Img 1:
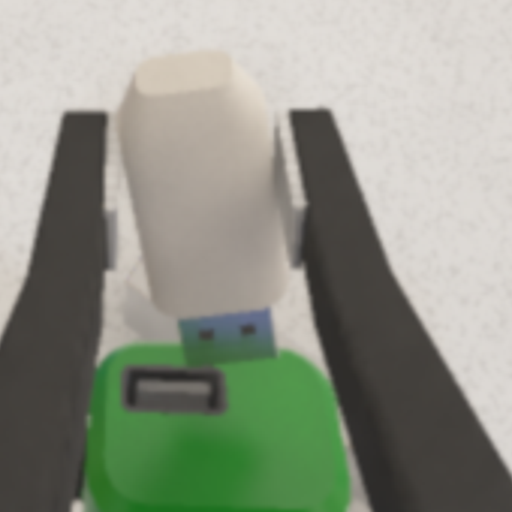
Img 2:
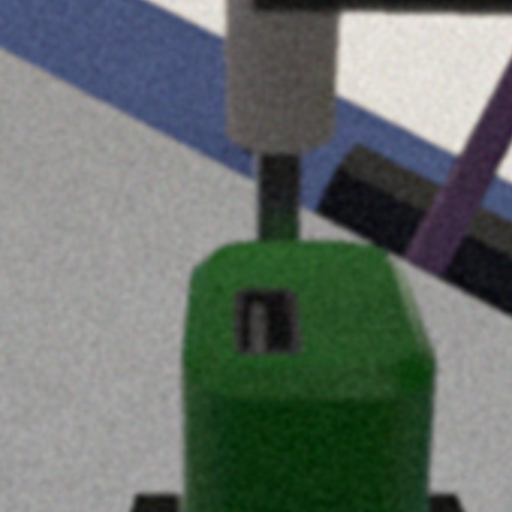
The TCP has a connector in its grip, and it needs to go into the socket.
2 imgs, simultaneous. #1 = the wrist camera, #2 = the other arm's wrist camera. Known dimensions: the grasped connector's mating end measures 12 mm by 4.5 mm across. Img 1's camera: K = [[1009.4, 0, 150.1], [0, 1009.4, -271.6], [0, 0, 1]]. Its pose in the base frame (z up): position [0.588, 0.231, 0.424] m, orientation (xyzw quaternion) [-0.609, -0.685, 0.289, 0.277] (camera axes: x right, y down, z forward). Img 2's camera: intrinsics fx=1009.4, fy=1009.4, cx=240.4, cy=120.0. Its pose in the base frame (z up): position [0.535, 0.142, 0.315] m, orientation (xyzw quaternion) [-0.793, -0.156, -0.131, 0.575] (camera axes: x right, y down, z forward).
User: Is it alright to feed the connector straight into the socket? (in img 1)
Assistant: No. Swing the connector's rear end 12° to the right and 2° further from the camera, pivoting on its leading end. Shift the connector 6.8 mm to the left. Then guide it straight in.
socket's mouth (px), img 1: [174, 389]
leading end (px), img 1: [231, 348]
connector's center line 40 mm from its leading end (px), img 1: [188, 101]
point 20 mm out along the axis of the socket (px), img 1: [185, 276]
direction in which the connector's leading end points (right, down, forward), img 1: [0.15, 0.93, 0.34]
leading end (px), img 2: [276, 210]
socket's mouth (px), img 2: [266, 319]
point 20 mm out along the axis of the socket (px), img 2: [268, 132]
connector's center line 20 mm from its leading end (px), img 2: [280, 37]
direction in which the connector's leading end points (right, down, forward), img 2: [0.00, 0.87, 0.49]
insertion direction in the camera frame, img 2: [0.00, 0.96, 0.29]
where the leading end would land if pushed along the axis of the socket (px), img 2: [275, 289]
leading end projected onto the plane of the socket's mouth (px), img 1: [224, 398]
